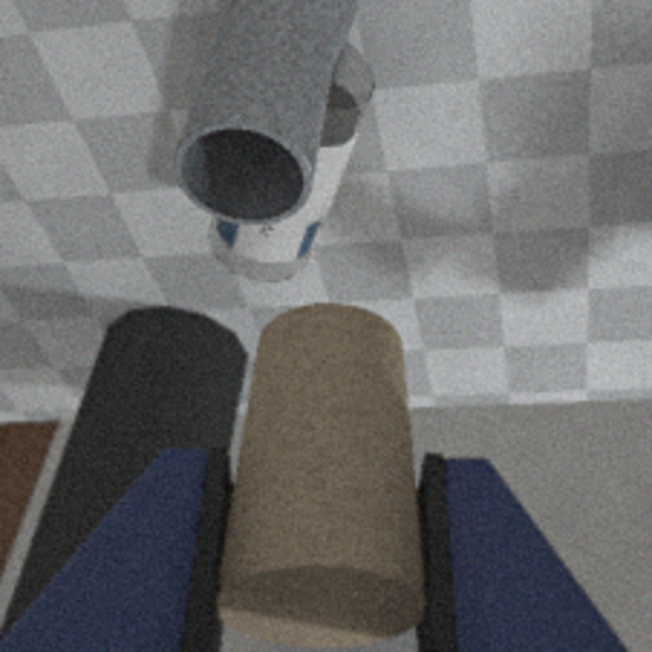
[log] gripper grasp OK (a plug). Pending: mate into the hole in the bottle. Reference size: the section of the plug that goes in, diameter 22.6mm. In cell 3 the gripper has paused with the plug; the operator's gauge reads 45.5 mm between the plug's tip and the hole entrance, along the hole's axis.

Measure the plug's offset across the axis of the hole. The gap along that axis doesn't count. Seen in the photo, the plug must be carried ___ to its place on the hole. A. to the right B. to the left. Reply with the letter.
B
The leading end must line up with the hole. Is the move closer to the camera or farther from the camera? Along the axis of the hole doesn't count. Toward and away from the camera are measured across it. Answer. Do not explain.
farther
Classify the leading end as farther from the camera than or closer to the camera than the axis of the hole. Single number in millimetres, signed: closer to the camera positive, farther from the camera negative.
12.8
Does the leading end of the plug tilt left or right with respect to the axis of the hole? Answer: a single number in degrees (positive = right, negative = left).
-4.0
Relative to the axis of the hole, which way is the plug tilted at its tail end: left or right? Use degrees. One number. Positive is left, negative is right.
-4.0
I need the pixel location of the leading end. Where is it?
[330, 349]
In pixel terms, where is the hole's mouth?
[242, 176]
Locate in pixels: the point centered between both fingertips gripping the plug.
[325, 482]
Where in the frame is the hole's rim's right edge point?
[303, 188]
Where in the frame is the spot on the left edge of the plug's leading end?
[258, 340]
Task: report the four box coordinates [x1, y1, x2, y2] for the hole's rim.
[182, 128, 303, 220]
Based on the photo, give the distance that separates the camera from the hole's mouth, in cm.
16.6 cm
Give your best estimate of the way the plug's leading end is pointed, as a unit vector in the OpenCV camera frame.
[0.00, -0.71, 0.70]
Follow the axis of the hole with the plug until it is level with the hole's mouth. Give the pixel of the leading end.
[355, 146]
